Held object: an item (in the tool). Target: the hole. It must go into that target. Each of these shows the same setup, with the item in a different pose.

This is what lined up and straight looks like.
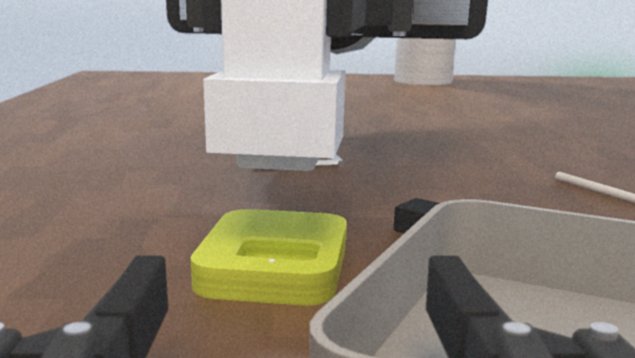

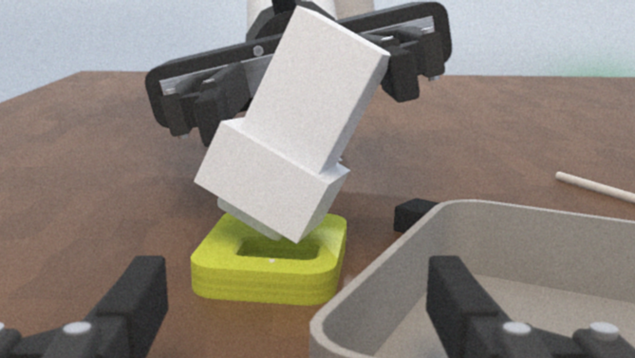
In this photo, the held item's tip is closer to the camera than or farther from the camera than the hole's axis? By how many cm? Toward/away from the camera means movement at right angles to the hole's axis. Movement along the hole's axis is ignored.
Farther, 0.6 cm
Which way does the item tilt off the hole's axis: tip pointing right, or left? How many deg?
Left, 26°
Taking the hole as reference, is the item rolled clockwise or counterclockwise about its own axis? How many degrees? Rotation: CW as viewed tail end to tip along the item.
Clockwise, 9°
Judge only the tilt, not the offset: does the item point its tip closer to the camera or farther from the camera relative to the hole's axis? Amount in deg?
Farther, 3°
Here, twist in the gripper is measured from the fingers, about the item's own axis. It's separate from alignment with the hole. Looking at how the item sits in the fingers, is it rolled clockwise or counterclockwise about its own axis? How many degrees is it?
Clockwise, 20°
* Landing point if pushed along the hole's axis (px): (253, 242)

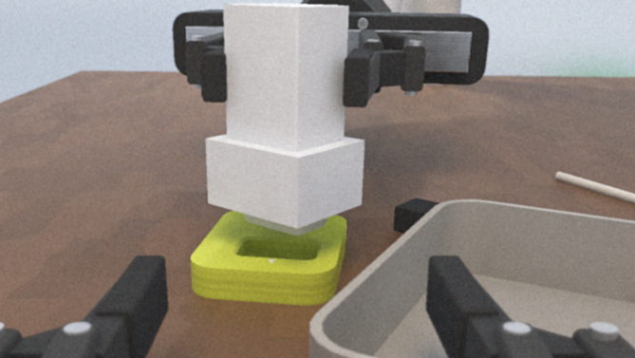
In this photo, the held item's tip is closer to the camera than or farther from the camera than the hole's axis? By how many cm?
0.0 cm
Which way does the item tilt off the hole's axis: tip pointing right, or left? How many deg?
0°
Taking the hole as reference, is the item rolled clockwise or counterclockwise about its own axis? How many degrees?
Clockwise, 32°
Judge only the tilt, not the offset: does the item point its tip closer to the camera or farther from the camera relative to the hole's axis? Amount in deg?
0°
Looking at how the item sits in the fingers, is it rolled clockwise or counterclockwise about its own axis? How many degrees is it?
Clockwise, 32°
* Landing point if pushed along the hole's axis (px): (284, 247)

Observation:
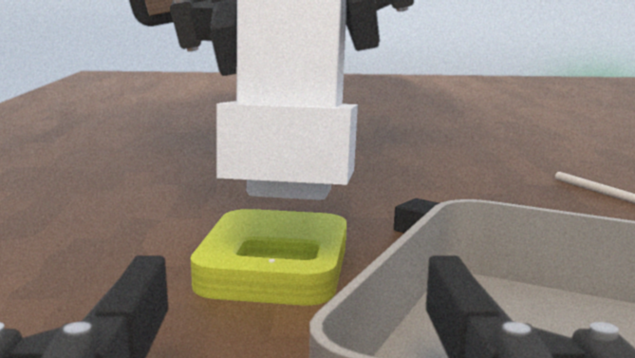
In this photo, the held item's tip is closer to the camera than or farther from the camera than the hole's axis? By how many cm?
Closer, 0.7 cm
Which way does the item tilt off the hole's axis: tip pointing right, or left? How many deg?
Left, 1°
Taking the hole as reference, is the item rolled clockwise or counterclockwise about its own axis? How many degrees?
0°
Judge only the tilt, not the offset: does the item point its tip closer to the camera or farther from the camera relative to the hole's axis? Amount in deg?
Closer, 7°
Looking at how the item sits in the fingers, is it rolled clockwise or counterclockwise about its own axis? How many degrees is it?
Clockwise, 7°
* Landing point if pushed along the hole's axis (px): (288, 255)

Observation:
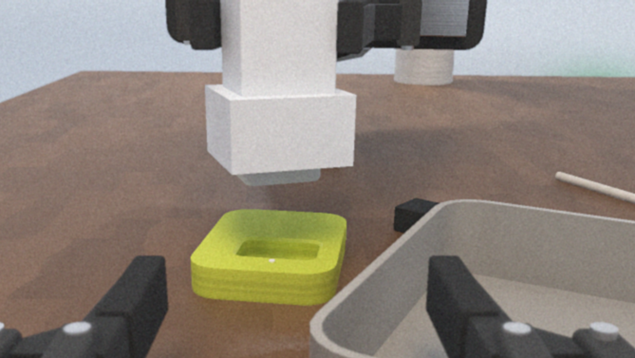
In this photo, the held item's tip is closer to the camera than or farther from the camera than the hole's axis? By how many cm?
0.0 cm
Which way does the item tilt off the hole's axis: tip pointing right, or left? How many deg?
0°
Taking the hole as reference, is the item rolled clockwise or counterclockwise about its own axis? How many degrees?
Counterclockwise, 27°
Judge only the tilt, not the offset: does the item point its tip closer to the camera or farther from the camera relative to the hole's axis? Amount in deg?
0°
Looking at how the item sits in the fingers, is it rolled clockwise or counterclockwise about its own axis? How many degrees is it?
Counterclockwise, 27°
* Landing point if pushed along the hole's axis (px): (277, 247)

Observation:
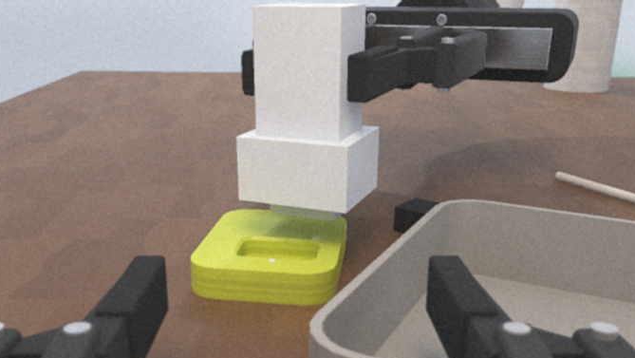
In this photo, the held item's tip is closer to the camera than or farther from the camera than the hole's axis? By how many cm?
Farther, 1.5 cm
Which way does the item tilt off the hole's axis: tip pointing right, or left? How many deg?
Right, 1°
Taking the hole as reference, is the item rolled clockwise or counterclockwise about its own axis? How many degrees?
Clockwise, 15°
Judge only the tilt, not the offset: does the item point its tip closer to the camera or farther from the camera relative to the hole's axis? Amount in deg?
Farther, 1°
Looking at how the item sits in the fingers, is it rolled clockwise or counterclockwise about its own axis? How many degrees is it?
0°
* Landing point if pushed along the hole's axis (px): (309, 234)

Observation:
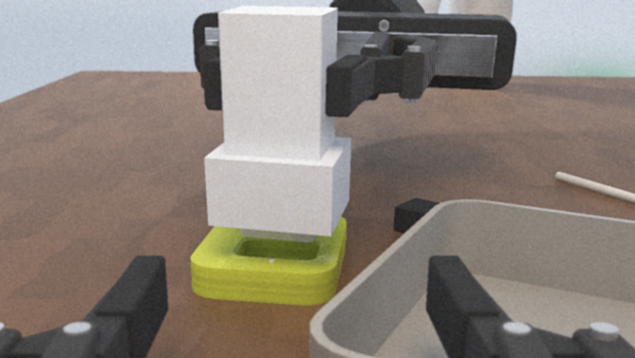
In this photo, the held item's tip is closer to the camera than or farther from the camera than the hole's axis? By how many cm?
Closer, 0.5 cm
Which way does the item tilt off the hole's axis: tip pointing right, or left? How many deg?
Right, 1°
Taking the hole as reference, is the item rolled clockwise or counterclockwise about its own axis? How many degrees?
Clockwise, 5°
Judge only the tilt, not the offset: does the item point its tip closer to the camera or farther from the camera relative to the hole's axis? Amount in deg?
Farther, 3°
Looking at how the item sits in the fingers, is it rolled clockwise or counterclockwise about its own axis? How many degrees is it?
0°
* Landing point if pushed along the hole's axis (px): (282, 252)
